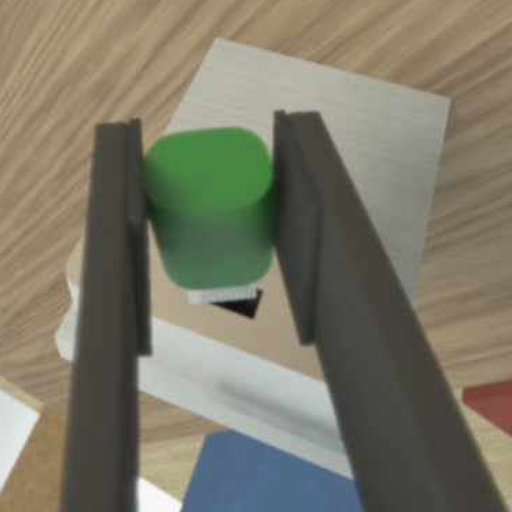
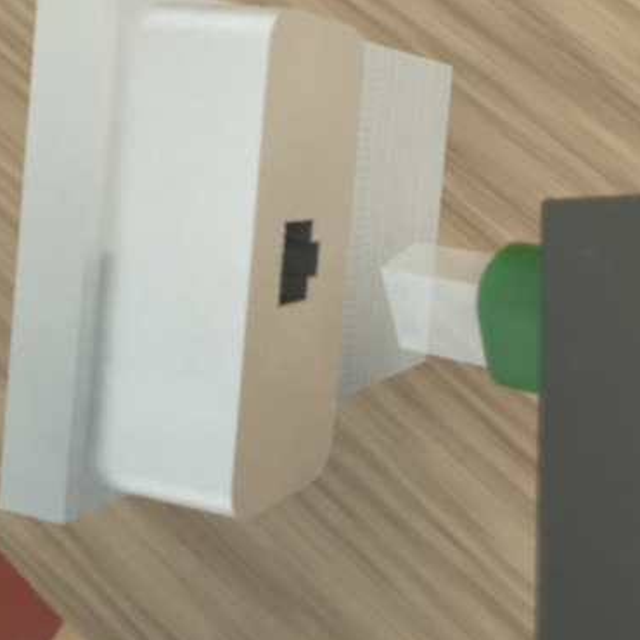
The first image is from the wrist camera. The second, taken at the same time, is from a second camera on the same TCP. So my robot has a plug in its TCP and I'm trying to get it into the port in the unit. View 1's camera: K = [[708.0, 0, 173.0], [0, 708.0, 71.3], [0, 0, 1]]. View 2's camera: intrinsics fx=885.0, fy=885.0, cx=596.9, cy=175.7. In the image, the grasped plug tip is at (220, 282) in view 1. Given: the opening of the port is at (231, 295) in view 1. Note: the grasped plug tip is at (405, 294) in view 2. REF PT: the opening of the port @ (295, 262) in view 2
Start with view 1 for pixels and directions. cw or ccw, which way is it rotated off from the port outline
ccw

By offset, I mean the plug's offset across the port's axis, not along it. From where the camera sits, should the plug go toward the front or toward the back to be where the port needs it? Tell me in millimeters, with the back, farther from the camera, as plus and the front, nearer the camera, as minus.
+9 mm

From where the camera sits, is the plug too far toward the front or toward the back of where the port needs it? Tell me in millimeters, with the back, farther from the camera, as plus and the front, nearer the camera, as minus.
-9 mm

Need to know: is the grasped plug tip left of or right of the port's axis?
Left

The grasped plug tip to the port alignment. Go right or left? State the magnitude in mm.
Right, 2 mm

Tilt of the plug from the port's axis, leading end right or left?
Right

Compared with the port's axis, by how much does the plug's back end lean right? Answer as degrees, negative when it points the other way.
-3.1

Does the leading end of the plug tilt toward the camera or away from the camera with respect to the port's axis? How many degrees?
Away, 10.2°

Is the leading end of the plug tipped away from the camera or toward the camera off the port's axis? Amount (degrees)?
Away, 10.2°

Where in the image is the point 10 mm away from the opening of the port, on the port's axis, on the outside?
(233, 270)

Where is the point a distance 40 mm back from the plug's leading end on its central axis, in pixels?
(208, 181)

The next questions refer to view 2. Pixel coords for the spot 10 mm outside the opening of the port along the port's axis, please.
(358, 270)

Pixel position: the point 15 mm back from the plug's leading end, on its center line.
(506, 313)

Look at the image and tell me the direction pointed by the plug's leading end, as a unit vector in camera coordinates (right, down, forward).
[-0.90, -0.09, 0.43]

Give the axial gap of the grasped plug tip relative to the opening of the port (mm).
22 mm

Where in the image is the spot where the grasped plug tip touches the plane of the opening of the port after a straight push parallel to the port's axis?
(252, 271)

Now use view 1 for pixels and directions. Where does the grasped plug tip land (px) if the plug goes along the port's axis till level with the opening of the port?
(217, 337)
